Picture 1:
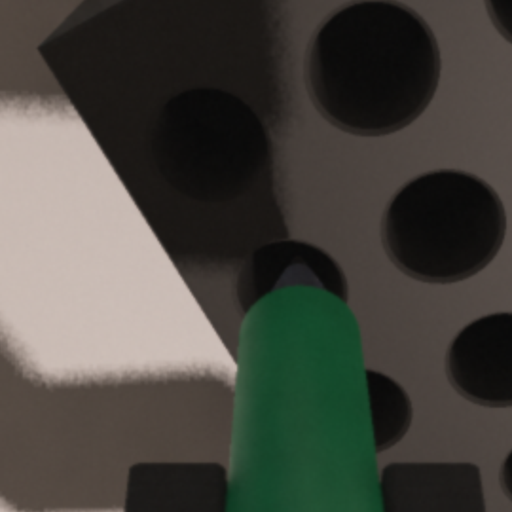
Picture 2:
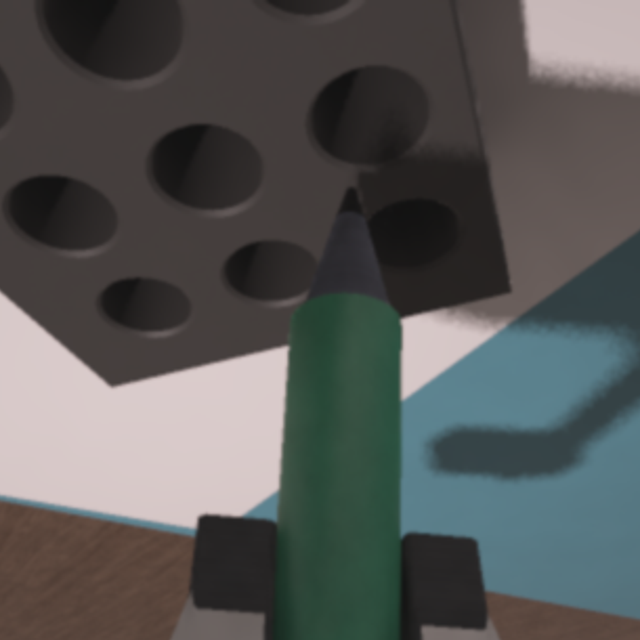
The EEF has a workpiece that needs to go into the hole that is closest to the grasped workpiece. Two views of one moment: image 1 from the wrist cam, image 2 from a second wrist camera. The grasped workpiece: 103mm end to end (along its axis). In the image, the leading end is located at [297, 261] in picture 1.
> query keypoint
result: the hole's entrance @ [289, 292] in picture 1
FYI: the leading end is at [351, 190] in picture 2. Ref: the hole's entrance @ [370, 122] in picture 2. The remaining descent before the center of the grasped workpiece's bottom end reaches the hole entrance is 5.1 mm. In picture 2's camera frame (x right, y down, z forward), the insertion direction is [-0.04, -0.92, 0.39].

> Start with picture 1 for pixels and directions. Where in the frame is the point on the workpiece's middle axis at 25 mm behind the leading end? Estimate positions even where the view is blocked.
[299, 342]
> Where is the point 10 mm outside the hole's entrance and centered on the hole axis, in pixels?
[284, 324]
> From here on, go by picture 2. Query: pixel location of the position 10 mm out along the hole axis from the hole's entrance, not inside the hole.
[375, 174]
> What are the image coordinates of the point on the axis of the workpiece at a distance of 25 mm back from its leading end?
[345, 330]
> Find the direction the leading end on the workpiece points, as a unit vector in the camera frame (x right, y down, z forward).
[0.04, -0.93, 0.36]
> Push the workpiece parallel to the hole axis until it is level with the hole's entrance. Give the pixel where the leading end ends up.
[349, 165]
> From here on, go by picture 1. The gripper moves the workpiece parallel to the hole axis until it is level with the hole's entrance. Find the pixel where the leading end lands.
[300, 246]
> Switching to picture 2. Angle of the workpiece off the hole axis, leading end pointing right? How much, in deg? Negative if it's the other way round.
5
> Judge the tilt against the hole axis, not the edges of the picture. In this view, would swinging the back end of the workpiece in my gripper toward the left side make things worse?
Yes
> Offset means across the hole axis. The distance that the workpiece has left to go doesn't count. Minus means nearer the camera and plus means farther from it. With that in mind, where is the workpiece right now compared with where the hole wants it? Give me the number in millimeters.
+7.6 mm
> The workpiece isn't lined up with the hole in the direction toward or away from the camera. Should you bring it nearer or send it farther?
Nearer
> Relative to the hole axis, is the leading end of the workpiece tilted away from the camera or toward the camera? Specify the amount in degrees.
1 deg toward
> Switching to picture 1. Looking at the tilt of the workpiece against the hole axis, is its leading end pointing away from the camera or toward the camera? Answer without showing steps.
away
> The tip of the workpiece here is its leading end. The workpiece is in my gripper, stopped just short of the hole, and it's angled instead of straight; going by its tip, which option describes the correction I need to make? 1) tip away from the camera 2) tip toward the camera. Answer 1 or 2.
2
